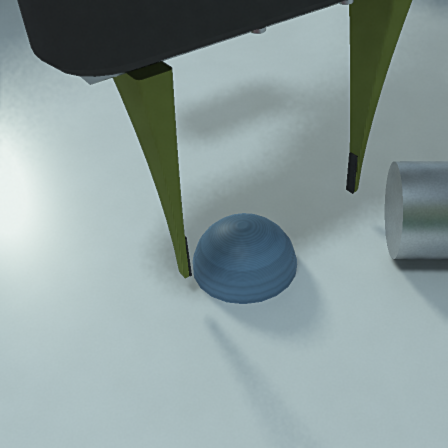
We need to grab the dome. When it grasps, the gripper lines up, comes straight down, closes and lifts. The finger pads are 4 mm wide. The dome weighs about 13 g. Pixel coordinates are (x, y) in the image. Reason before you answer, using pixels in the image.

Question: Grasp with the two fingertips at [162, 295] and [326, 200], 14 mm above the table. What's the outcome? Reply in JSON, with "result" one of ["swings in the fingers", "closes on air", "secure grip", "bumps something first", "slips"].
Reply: Way in: clear.
The fingers overlap it by 8 mm from their tips.
They meet a corner or a slope.
That's too steep for friction to hold.
Answer: {"result": "slips"}
